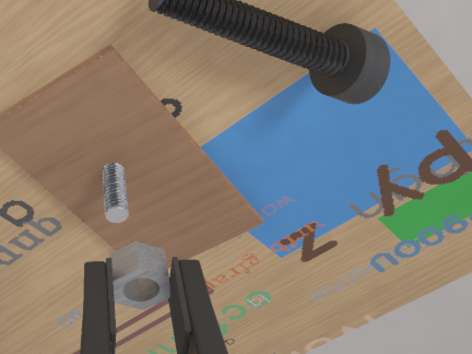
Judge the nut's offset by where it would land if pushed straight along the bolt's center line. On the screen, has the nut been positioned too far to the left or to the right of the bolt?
It has been positioned too far to the right.

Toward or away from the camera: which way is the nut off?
Toward the camera

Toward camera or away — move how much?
29.0 mm away from the camera.

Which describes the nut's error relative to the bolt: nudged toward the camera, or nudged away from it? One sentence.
It's nudged toward the camera.
